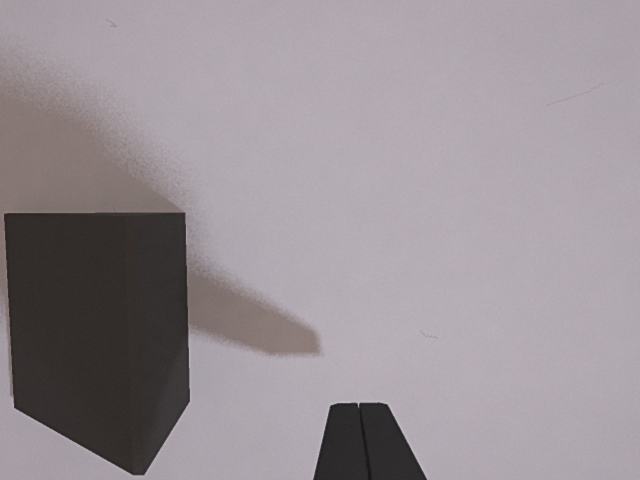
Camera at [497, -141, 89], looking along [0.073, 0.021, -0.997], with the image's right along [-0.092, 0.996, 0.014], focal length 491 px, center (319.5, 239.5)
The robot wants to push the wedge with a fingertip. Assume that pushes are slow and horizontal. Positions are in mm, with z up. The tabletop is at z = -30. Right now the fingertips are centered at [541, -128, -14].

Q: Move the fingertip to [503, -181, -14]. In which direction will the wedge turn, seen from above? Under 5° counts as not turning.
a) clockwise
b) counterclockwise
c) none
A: b

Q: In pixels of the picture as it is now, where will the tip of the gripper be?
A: [121, 212]

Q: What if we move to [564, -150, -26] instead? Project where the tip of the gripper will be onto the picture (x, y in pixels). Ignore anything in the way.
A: [253, 475]

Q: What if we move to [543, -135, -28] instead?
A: [322, 394]
